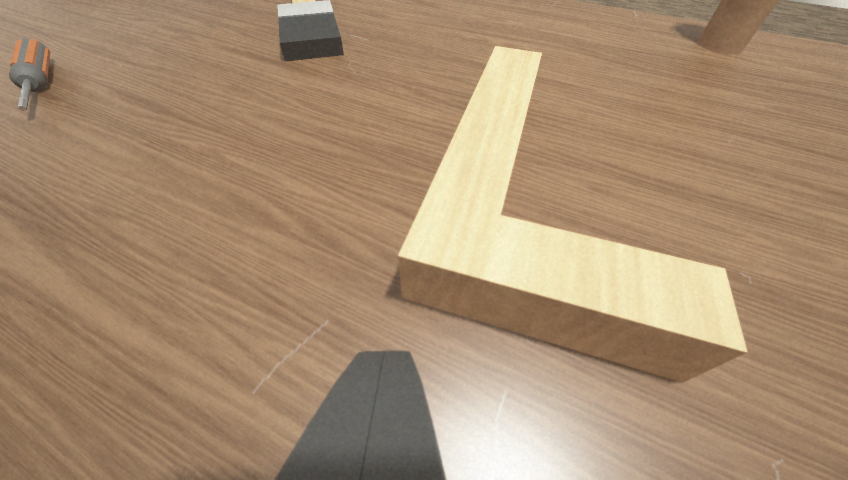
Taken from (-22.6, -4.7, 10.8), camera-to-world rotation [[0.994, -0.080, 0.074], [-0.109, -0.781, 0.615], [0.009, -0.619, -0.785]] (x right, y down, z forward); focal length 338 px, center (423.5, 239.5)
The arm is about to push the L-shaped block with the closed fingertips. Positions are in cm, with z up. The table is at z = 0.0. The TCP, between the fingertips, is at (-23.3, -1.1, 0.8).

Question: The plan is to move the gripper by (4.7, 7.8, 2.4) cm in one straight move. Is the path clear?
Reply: No.

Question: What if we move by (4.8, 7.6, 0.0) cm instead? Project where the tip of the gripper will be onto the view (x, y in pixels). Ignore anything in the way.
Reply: (487, 174)

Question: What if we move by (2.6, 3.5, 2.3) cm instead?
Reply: (457, 209)

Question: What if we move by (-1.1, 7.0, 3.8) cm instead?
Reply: (333, 109)

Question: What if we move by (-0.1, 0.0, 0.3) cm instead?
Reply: (381, 353)
